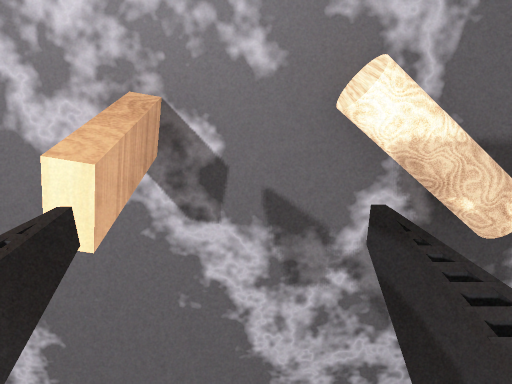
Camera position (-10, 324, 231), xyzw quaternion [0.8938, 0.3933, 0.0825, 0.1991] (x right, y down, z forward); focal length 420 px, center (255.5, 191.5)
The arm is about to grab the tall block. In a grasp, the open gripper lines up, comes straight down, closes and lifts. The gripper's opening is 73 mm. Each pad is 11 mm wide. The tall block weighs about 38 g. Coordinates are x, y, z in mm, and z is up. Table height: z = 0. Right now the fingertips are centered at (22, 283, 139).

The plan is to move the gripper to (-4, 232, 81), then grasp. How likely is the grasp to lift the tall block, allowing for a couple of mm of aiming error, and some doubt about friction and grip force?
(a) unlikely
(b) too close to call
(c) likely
c

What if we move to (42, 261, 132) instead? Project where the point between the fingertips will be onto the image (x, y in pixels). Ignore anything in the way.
(220, 300)

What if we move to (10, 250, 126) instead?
(117, 243)

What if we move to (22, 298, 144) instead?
(267, 196)

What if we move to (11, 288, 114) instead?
(217, 148)

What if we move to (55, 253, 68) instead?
(240, 233)

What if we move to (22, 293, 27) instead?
(256, 97)

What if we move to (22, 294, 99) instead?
(257, 143)

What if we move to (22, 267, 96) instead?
(200, 191)
